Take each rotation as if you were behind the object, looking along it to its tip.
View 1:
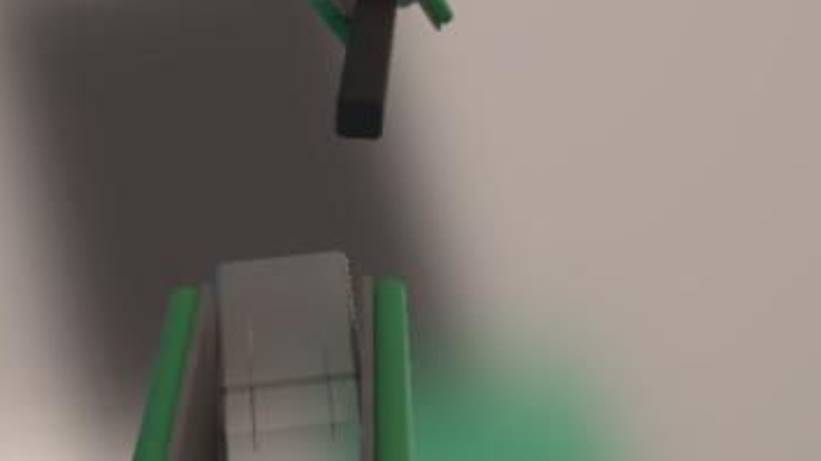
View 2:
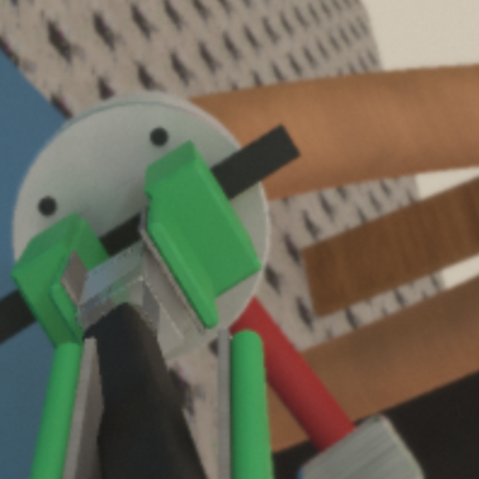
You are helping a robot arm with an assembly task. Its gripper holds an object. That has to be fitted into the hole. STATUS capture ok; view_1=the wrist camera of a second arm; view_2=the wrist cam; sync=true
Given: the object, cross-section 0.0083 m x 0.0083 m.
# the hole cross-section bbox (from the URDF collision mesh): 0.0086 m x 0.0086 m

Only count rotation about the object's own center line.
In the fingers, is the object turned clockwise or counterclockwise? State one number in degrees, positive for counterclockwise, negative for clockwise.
32

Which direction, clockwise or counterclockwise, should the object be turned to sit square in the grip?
clockwise
